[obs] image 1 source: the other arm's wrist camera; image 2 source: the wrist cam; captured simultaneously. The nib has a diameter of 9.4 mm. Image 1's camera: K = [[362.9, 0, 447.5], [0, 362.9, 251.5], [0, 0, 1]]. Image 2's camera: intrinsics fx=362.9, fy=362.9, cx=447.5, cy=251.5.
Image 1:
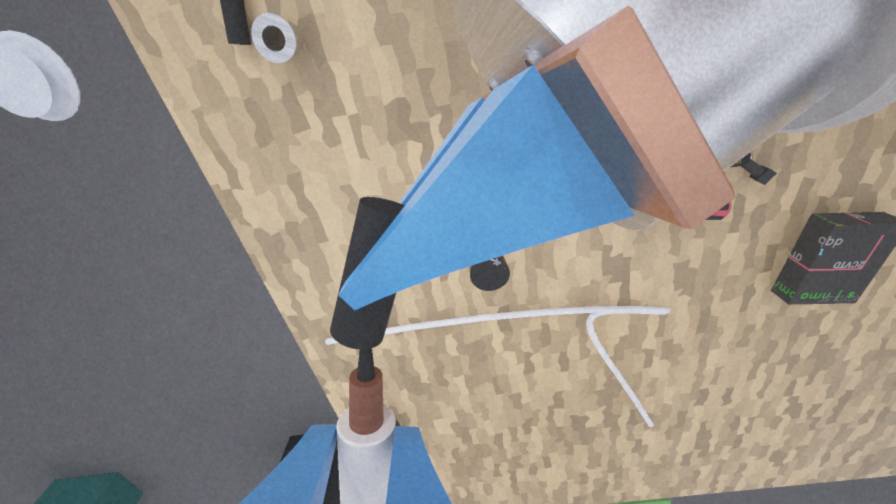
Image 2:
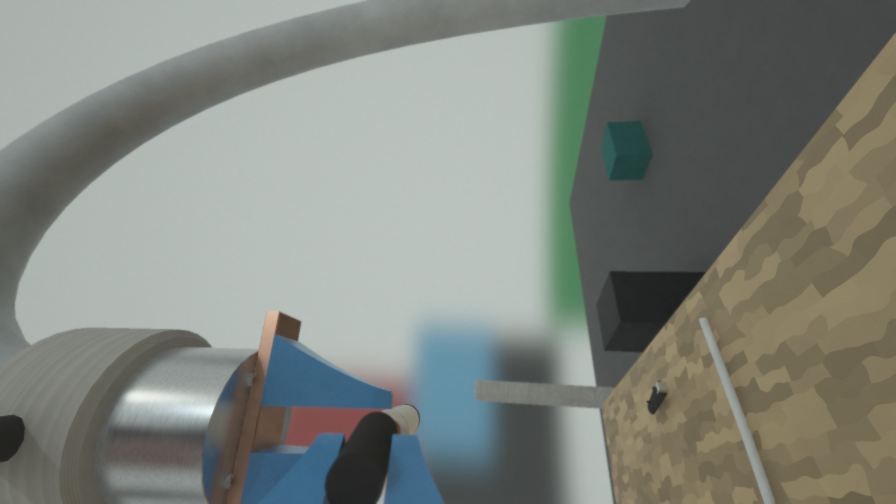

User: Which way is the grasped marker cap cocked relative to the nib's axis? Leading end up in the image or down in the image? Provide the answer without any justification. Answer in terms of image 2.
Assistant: up

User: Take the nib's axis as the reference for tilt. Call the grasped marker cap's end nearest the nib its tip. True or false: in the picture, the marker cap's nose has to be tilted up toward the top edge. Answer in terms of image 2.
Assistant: False

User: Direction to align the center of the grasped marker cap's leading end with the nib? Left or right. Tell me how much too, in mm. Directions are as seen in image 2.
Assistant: 0 mm

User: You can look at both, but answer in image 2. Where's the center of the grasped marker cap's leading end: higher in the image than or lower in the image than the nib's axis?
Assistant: higher

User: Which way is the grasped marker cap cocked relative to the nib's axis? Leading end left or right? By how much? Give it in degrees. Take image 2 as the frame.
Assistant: 2° left

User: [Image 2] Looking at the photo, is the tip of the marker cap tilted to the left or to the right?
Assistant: To the left.
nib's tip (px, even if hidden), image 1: (365, 343)
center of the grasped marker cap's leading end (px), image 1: (357, 333)
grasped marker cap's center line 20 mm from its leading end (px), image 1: (375, 260)
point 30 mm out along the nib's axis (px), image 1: (364, 228)
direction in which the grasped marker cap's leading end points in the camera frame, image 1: [-0.29, 0.90, 0.31]
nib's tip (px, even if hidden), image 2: (377, 439)
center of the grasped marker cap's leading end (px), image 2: (376, 432)
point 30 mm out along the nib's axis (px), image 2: (356, 453)
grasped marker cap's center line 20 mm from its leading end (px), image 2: (365, 459)
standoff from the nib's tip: 3 mm
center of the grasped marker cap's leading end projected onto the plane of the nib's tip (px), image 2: (378, 432)
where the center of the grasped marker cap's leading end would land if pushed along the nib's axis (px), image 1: (357, 342)
